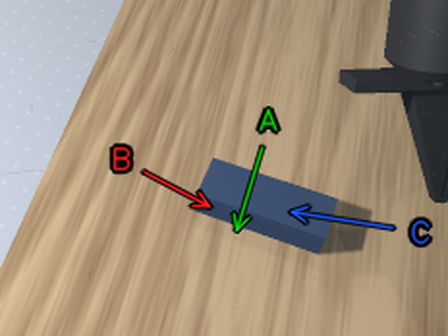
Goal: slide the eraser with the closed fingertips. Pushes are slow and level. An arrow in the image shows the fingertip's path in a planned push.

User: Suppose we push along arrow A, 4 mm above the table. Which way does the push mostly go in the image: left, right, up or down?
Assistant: down

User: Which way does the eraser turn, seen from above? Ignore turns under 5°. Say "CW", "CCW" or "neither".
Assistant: CCW
